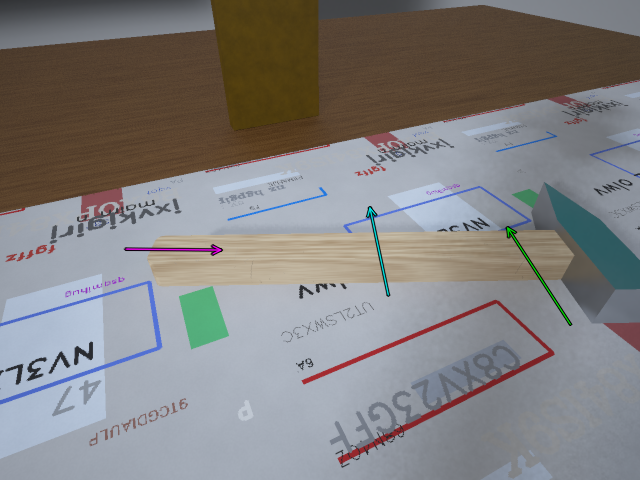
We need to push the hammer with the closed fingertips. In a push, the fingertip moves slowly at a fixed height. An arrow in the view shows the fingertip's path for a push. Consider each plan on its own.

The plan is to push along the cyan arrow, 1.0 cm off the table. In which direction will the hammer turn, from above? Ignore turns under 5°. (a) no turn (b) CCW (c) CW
c

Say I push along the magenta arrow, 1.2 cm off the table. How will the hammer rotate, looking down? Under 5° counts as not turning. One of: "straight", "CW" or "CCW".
straight
